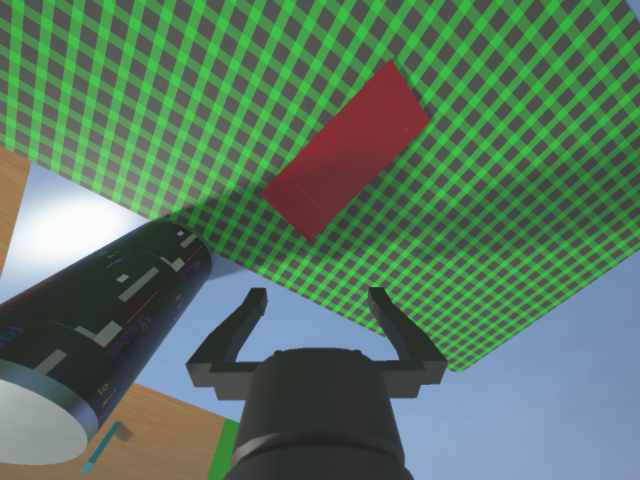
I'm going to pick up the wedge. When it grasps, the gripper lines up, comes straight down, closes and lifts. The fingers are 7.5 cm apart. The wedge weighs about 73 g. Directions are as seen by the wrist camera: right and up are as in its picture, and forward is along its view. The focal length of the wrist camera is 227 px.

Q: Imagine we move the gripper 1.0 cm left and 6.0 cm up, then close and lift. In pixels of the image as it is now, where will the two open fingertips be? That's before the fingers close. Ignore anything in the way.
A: (253, 214) and (354, 213)

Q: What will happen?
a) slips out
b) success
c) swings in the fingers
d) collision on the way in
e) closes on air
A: a

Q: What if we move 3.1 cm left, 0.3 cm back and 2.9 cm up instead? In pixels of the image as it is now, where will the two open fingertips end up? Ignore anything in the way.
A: (224, 255) and (326, 255)

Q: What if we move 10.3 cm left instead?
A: (128, 294) and (230, 293)

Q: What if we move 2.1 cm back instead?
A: (259, 302) and (374, 301)

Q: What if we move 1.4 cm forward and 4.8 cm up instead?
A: (271, 230) and (364, 230)
